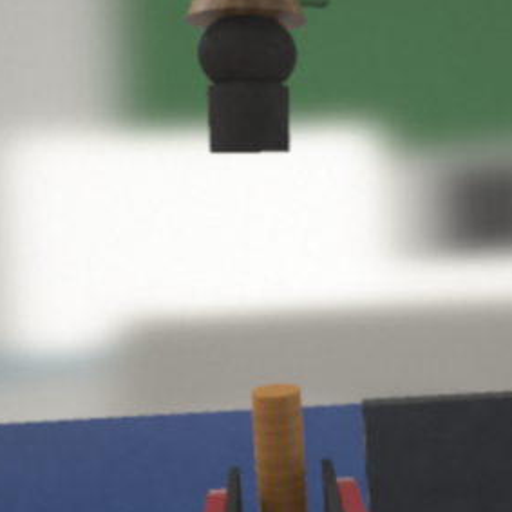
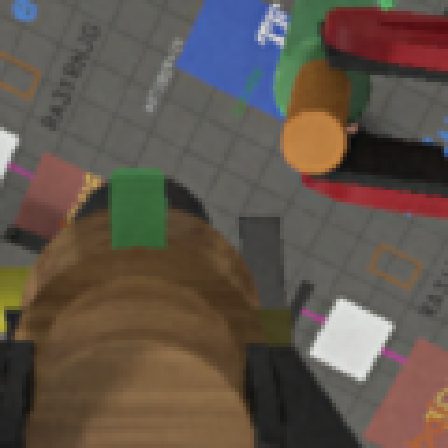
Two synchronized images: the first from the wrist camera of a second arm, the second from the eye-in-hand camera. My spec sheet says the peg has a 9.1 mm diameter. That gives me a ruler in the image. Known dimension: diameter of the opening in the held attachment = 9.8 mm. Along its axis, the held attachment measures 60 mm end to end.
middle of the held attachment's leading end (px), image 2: [141, 242]
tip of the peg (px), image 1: [275, 390]

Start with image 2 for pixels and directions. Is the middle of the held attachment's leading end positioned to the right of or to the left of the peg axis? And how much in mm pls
17.7 mm left

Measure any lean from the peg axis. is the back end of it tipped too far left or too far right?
right

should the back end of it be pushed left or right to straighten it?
left
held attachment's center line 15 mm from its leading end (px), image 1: [248, 80]
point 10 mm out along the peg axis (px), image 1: [272, 336]
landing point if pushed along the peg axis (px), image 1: [264, 368]
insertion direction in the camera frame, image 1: [0.06, 1.00, 0.03]
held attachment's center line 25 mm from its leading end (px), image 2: [141, 314]
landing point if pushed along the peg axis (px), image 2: [185, 137]
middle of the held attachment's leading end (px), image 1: [250, 153]
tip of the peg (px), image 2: [313, 142]

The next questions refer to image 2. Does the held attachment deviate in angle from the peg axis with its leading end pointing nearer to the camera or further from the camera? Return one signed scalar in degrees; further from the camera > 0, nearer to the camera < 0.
4

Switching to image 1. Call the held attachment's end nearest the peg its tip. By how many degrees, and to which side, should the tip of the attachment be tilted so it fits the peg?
3° to the right

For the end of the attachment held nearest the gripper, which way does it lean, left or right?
right
